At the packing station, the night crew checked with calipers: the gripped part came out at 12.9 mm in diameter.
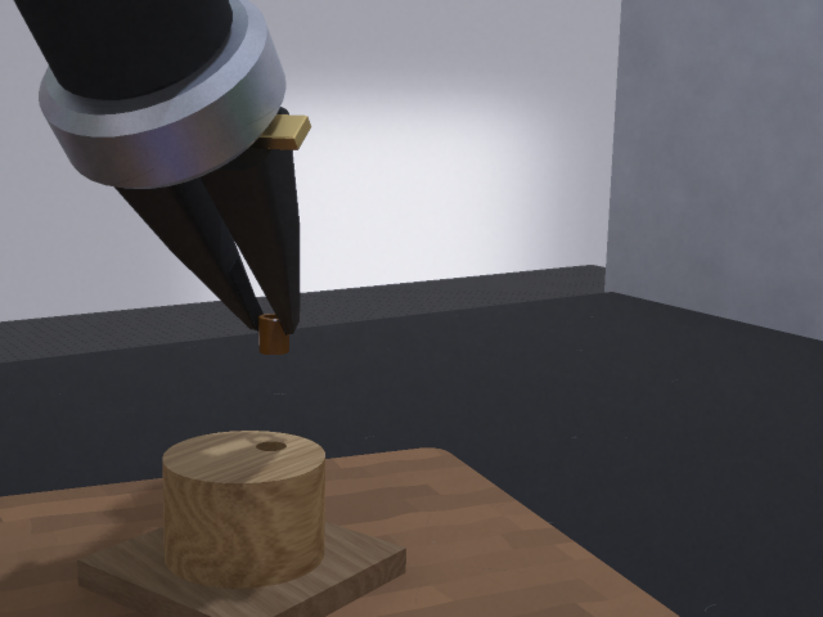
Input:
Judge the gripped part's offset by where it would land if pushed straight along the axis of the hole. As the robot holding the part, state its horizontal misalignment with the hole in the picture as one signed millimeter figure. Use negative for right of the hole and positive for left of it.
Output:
-1 mm

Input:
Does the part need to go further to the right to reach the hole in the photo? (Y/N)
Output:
N
